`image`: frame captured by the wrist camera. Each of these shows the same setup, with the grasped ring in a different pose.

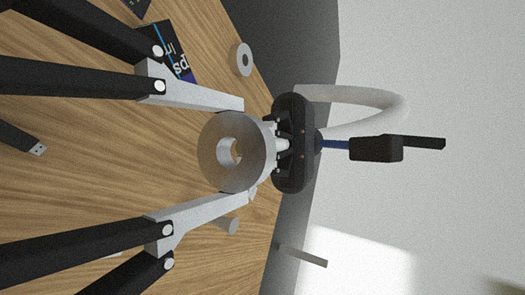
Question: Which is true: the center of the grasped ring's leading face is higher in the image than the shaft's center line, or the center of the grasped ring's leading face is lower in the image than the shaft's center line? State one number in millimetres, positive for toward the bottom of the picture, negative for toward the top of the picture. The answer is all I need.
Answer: 2.7
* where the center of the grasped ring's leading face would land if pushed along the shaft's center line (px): [258, 149]

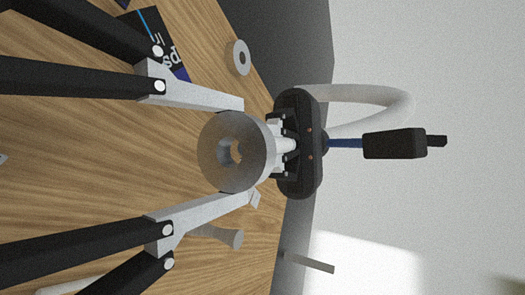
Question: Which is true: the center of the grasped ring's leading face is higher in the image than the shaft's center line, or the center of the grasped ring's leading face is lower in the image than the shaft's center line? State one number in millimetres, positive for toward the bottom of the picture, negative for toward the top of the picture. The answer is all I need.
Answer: 2.1
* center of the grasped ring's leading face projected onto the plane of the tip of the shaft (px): [245, 150]

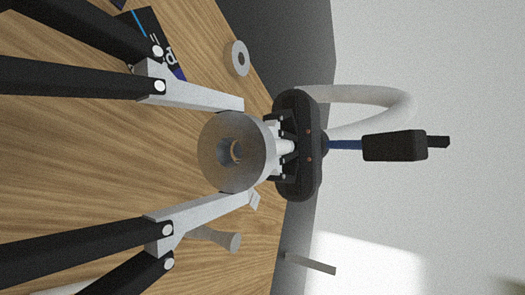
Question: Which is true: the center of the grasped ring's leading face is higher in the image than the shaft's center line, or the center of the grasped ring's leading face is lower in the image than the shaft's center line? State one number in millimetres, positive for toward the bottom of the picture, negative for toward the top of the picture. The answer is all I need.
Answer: 0.5
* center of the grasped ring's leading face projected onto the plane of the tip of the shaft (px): [242, 151]

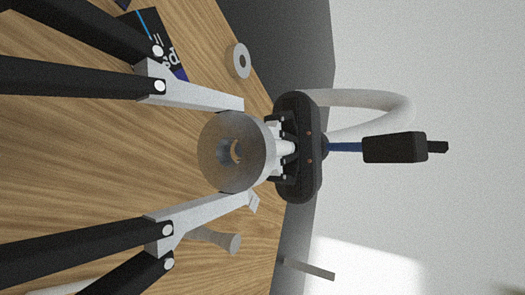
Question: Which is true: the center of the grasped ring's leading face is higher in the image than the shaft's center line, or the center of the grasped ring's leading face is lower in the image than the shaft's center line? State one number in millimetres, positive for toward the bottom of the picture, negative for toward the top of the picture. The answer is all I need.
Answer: 1.4
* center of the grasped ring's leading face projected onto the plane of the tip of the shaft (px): [242, 151]

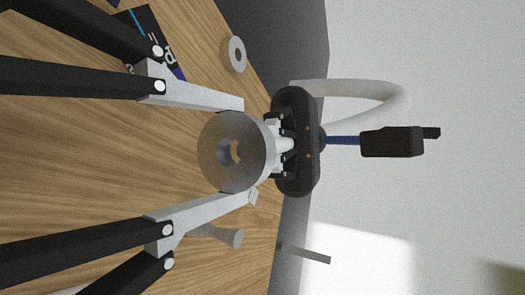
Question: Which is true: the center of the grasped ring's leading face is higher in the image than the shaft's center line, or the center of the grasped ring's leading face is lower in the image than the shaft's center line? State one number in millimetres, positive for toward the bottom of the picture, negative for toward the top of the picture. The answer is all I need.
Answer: -0.3
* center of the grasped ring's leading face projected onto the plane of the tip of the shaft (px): [244, 150]

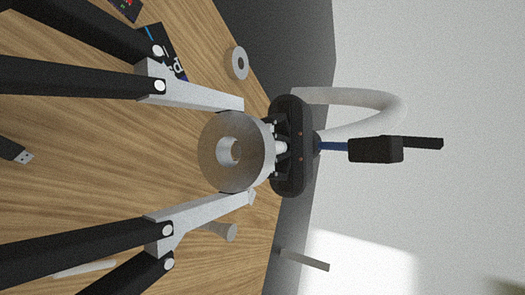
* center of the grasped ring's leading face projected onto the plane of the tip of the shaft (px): [254, 150]

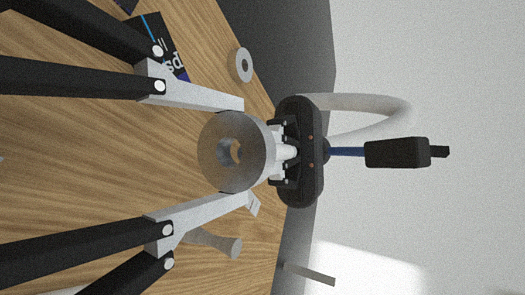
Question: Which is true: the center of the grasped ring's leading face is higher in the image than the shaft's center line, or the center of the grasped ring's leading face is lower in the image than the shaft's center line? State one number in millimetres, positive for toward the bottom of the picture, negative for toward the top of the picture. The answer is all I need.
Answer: -1.9
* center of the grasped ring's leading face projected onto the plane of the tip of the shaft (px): [243, 151]
